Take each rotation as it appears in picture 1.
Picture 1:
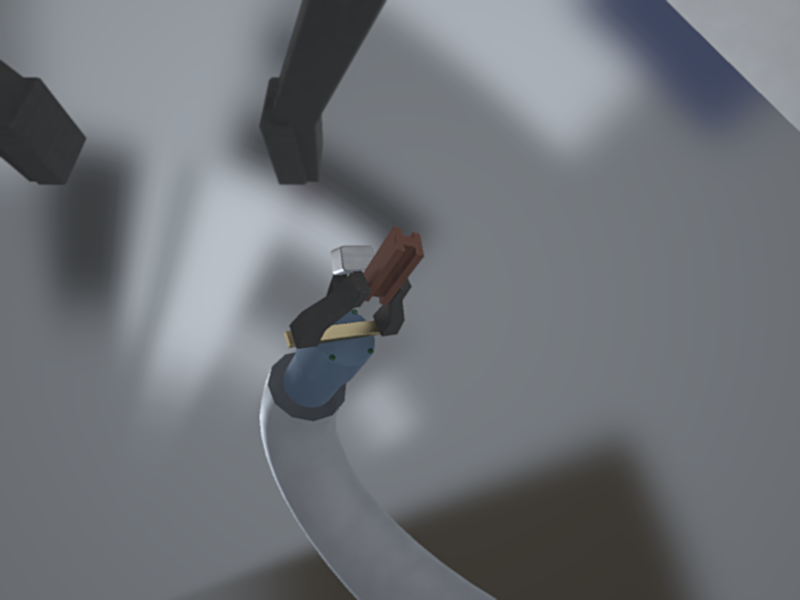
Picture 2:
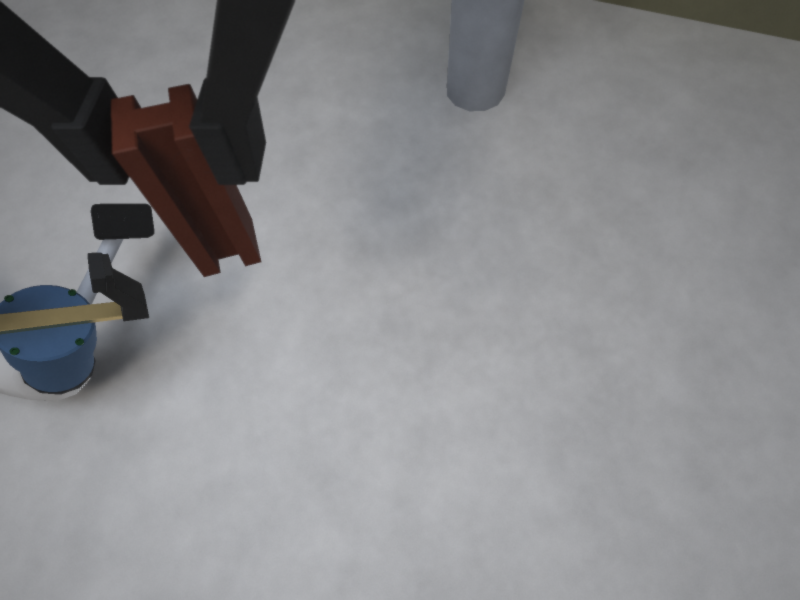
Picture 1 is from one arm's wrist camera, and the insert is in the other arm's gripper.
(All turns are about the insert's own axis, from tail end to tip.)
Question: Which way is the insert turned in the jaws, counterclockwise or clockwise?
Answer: clockwise
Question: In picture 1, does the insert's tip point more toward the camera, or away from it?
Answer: toward
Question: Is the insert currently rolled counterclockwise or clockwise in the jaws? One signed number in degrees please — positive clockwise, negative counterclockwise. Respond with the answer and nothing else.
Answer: 18
